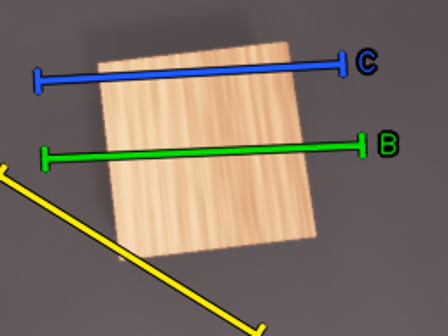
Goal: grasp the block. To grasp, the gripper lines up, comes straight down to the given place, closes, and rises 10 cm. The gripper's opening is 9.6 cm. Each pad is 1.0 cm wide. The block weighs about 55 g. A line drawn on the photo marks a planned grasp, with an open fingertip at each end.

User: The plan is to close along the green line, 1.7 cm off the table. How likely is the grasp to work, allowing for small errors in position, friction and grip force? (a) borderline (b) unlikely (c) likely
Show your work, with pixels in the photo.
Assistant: Open fingertips: [44, 159] and [362, 145]
Way in: clear.
The fingers overlap it by 1.3 cm from their tips.
Width at the pads: 5.4 cm
Once gripped, the pads press on it head-on.
Weight: about 55 g
Center of mass: [201, 155], 0.1 cm horizontally from the middle of where it's gripped
The pads can hold that.
Answer: c
